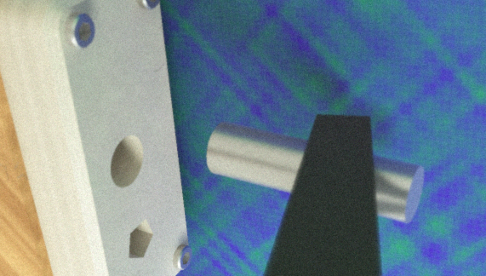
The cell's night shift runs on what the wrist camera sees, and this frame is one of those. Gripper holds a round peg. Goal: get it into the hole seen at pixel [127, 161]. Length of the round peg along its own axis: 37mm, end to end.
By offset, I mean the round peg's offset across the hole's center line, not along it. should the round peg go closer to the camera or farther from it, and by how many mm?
closer to the camera, 2.1 mm
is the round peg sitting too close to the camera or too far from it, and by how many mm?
too far from the camera, 2.1 mm
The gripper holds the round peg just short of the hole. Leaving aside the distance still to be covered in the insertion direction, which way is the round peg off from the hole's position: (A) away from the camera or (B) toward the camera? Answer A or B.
A
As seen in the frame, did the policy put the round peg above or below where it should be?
Above
